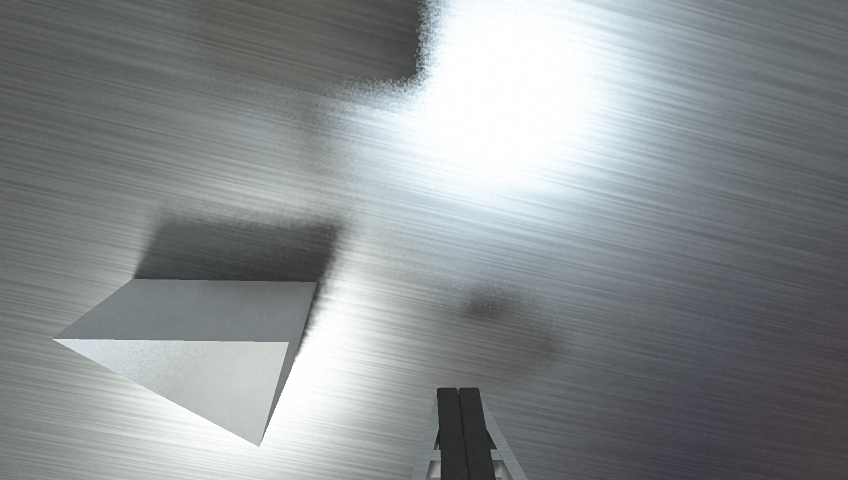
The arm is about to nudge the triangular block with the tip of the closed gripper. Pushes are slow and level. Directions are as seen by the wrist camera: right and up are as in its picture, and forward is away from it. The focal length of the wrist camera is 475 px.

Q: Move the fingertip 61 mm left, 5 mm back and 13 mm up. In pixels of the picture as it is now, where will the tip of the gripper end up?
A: (250, 358)

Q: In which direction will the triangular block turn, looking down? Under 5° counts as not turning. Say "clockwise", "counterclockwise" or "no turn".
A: no turn
